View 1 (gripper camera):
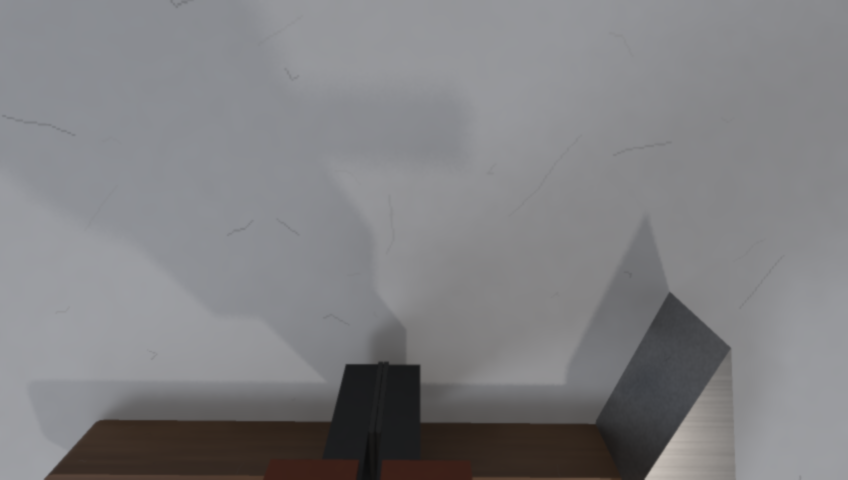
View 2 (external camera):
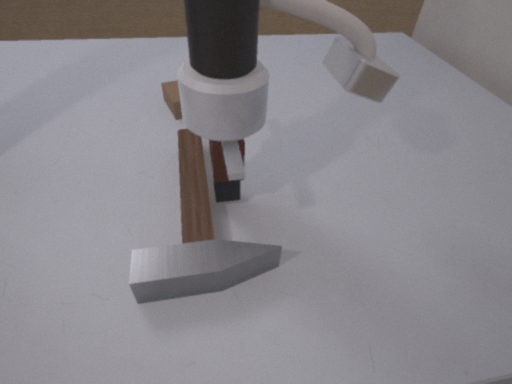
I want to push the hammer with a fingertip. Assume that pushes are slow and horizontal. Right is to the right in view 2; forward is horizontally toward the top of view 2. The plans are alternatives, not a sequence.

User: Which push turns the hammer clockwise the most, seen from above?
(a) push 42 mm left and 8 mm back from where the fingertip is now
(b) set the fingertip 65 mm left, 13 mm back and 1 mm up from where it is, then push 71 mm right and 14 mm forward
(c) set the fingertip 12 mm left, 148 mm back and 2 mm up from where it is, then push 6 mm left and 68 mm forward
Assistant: (b)
